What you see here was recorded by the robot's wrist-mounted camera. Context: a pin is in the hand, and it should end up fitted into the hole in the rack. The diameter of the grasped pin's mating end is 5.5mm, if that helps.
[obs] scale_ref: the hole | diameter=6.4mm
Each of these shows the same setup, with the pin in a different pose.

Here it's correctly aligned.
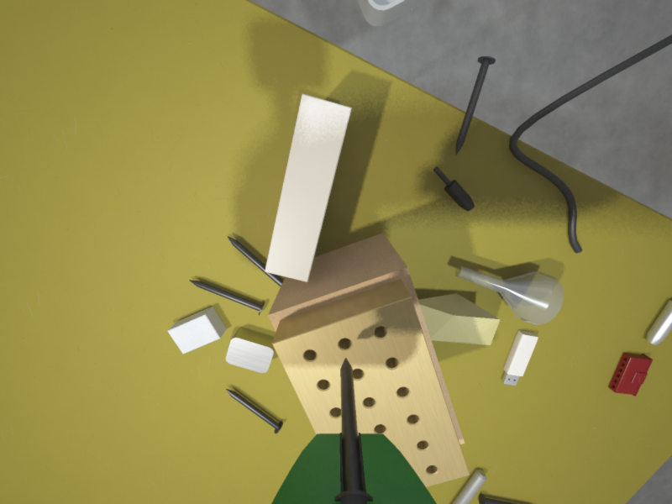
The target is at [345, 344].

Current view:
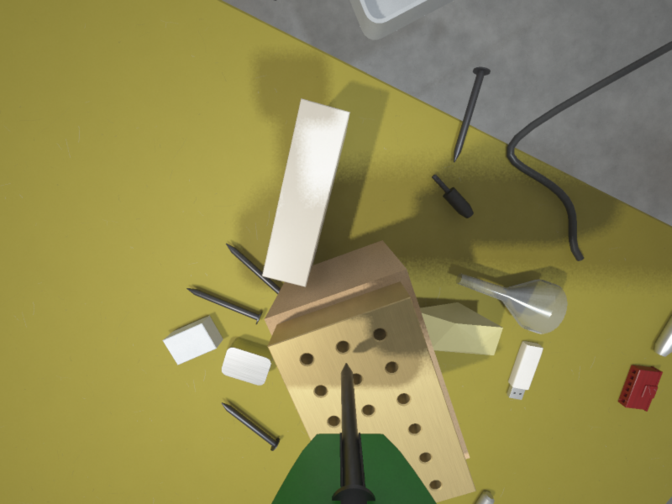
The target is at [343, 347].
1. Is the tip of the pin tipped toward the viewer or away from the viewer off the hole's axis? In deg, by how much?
0 degrees

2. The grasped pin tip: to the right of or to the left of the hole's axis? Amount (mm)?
right, 1.2 mm
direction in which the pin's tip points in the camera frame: [0.00, -0.21, 0.98]

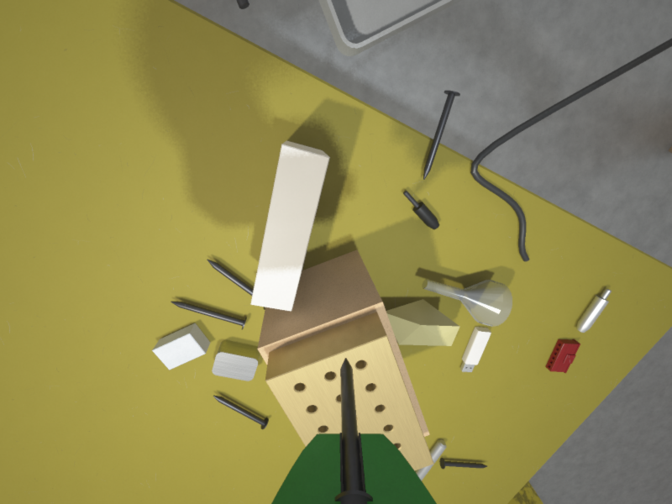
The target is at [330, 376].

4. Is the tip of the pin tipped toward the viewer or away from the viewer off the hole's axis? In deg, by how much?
away, 7 degrees

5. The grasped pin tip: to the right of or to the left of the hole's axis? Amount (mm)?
right, 9.3 mm
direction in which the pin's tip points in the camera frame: [0.00, -0.27, 0.96]

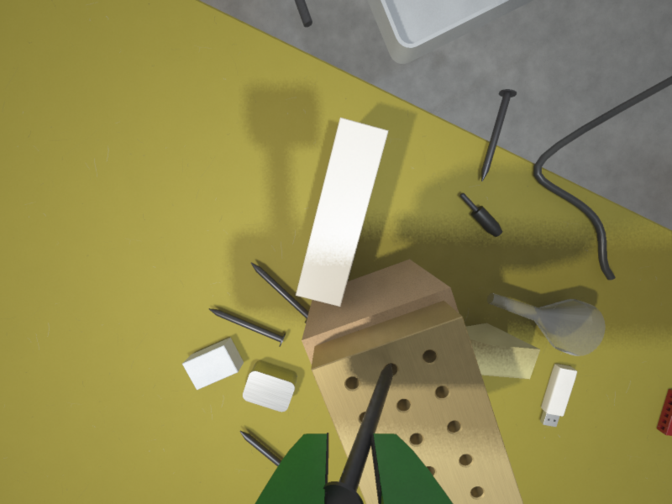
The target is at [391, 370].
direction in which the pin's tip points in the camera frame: [0.36, -0.23, 0.90]
